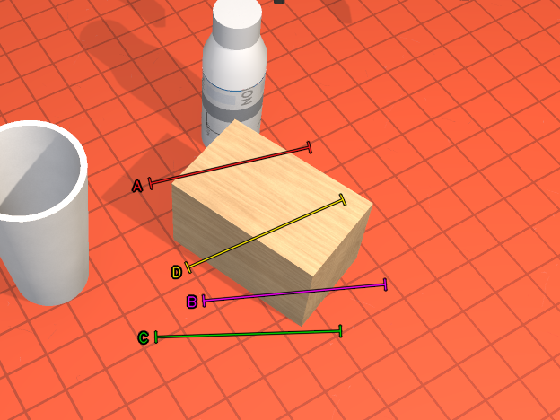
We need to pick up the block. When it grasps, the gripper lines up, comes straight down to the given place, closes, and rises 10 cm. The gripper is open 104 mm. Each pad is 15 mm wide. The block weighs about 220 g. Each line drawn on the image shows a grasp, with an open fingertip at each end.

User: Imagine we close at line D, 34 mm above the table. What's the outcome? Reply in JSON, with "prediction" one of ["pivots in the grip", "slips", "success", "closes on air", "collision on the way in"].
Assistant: {"prediction": "success"}
